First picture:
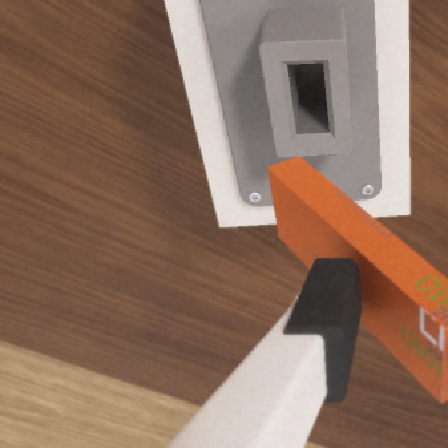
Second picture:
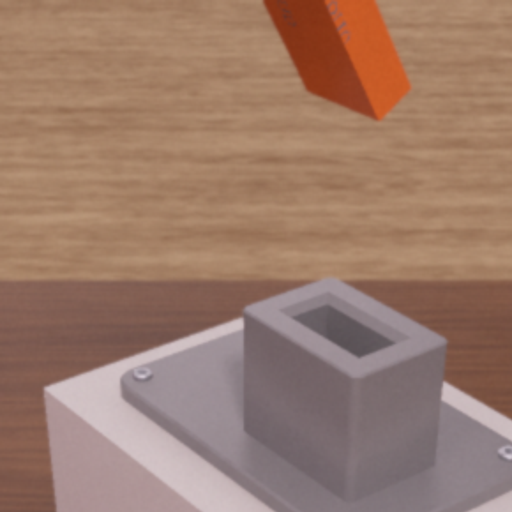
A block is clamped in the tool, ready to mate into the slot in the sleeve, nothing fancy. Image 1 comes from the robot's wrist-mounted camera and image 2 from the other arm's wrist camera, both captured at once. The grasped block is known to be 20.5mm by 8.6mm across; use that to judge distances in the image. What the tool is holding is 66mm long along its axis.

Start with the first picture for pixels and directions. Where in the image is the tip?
[288, 197]
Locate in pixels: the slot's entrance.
[309, 102]
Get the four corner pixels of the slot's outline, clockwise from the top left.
[286, 66], [323, 65], [329, 135], [296, 136]
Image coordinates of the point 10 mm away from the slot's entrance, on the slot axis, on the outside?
[308, 117]
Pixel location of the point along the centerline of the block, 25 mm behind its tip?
[342, 247]
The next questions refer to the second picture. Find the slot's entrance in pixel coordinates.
[343, 323]
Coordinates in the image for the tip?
[358, 90]
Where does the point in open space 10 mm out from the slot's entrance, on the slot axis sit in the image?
[345, 277]
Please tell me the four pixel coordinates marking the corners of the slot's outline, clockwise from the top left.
[288, 310], [327, 296], [399, 337], [359, 352]
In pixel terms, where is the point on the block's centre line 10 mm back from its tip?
[339, 47]
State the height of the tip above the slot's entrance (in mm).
43.7
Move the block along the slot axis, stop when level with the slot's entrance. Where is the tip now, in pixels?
[348, 308]
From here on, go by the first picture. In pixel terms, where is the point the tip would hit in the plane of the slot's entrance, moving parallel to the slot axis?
[293, 117]
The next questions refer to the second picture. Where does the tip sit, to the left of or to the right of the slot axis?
Right
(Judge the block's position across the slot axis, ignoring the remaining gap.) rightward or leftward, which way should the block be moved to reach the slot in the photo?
leftward
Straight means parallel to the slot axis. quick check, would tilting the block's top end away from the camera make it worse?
no
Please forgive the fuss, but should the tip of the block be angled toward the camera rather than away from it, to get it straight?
Yes
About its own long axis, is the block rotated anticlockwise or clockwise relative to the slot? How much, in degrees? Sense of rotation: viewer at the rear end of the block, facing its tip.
0°
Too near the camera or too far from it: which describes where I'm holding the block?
Too far from it.
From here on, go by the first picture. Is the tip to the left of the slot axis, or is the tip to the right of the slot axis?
Left
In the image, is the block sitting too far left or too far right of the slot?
Left
